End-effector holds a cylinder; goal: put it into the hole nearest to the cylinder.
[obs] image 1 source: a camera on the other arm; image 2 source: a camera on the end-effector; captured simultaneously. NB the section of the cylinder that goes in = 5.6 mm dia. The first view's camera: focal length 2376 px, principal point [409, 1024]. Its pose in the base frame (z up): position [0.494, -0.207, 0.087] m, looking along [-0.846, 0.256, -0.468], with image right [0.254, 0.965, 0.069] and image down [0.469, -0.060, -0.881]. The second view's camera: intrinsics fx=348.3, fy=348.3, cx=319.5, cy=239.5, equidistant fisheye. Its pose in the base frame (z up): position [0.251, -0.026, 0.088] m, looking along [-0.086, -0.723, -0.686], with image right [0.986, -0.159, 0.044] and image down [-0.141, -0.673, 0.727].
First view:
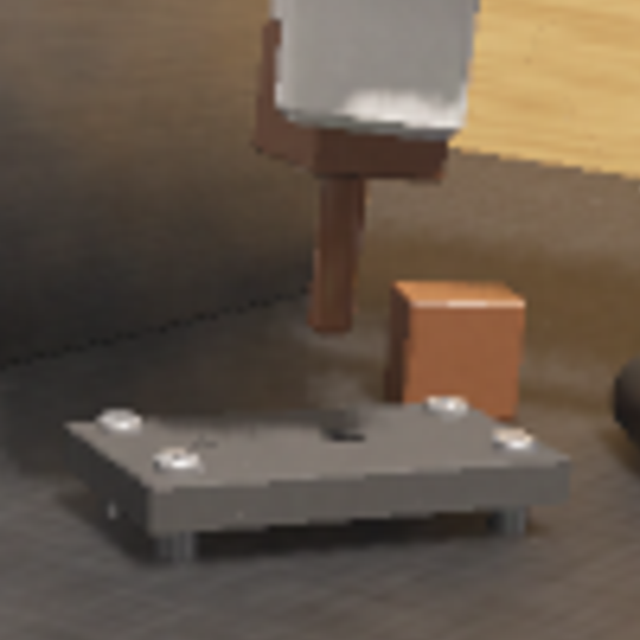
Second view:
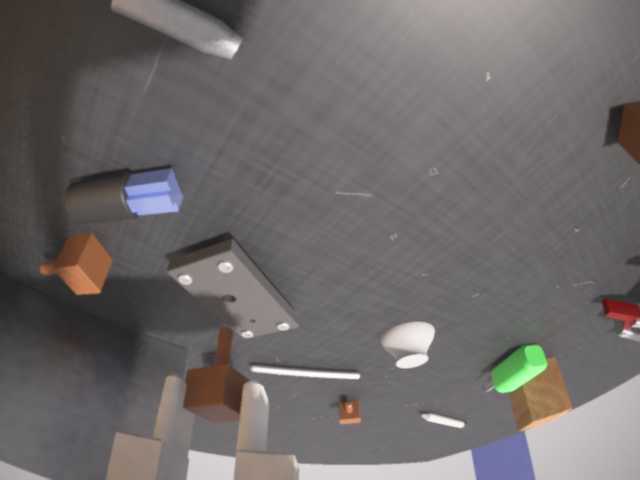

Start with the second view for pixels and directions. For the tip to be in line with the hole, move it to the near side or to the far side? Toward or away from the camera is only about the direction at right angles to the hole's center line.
near side
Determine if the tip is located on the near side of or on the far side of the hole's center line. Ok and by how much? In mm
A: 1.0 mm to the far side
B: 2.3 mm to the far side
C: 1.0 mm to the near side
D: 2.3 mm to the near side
B
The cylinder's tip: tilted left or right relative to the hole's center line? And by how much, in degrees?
1° right
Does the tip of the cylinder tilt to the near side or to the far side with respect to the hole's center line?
far side
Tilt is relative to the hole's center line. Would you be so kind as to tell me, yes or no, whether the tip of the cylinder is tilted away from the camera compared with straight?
Yes
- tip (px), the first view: [328, 333]
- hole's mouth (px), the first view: [342, 434]
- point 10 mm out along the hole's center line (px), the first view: [346, 355]
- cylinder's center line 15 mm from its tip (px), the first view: [342, 208]
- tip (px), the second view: [226, 329]
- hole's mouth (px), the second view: [228, 299]
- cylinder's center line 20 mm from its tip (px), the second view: [220, 375]
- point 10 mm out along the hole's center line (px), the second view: [226, 320]
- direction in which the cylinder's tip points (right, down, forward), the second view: [-0.05, -0.69, 0.73]
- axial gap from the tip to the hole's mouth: 12.6 mm
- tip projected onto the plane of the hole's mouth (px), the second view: [229, 302]
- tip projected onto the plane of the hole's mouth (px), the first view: [323, 433]
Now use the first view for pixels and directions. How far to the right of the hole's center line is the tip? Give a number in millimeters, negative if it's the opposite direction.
-2.4
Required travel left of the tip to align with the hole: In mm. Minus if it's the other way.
-2.4
